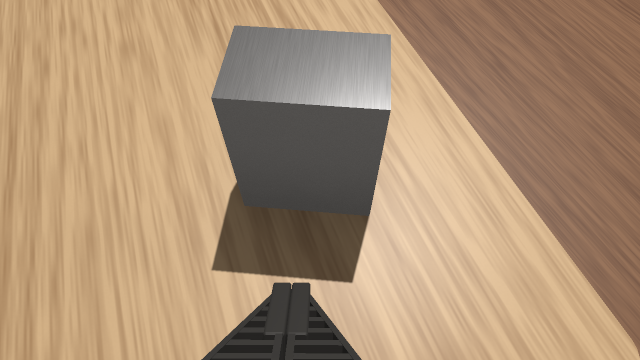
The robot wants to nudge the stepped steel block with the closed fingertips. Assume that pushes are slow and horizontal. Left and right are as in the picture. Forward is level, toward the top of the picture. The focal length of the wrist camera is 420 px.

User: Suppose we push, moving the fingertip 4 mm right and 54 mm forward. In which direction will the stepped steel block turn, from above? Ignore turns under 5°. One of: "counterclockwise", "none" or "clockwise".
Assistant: none

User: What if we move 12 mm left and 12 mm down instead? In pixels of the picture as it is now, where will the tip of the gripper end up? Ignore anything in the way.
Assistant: (260, 318)
